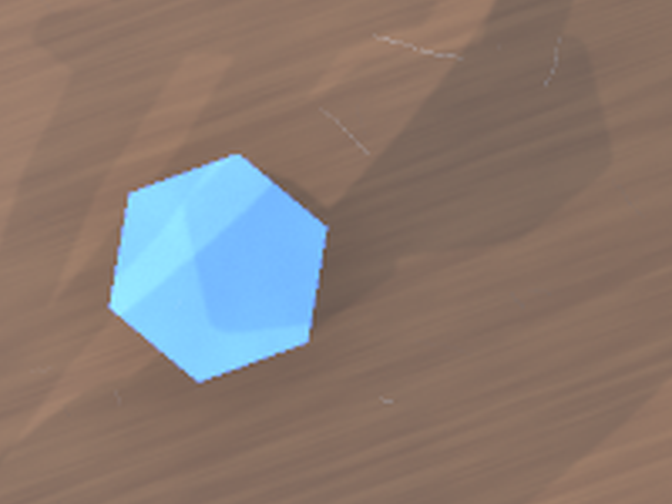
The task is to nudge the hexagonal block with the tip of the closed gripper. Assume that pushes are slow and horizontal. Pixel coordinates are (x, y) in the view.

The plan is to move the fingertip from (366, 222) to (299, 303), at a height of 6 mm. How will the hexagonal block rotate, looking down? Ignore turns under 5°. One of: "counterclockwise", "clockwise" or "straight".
clockwise
